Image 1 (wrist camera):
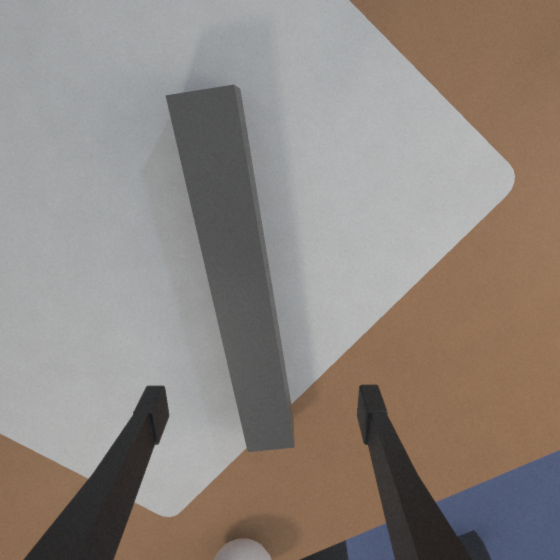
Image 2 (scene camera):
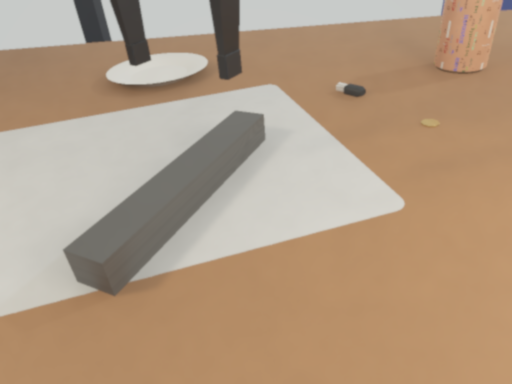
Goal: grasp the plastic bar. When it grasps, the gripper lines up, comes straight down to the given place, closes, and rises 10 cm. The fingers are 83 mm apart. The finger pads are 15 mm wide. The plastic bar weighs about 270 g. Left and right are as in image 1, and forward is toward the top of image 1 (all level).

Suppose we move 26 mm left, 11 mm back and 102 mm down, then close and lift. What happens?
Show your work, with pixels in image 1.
Open fingertips: (173, 313) and (293, 312)
Their height above the table: 21 mm
Way in: clear.
The fingers overlap it by 11 mm from their tips.
Width at the pads: 37 mm
Once gripped, the pads press on it head-on.
Weight: about 270 g
Center of mass: (244, 294), 13 mm horizontally from the middle of where it's gripped
The pads can hold that.
Answer: It's held firmly, and lifts cleanly.
